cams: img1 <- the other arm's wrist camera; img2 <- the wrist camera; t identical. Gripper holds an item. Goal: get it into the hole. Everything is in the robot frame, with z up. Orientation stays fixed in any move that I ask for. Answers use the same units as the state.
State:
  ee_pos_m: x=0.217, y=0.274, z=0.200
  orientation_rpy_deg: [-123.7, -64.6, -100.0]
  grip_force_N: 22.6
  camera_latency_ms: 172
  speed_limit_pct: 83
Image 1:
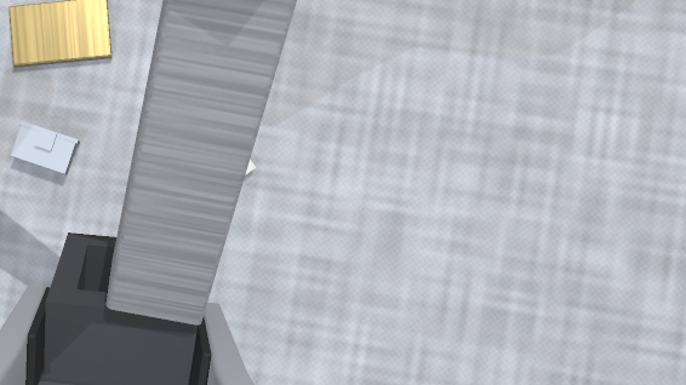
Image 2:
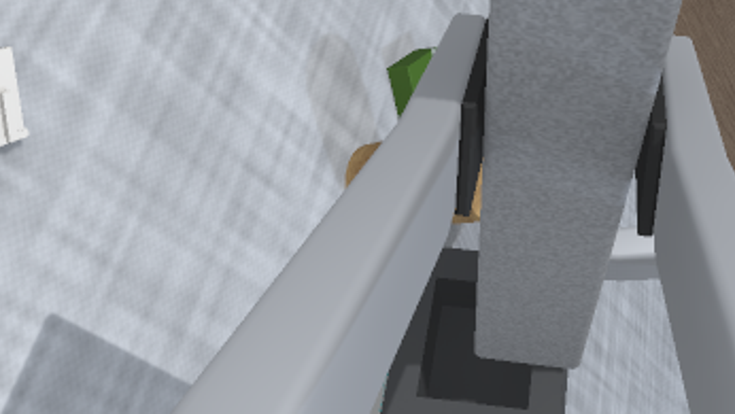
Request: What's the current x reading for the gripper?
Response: 0.217 m
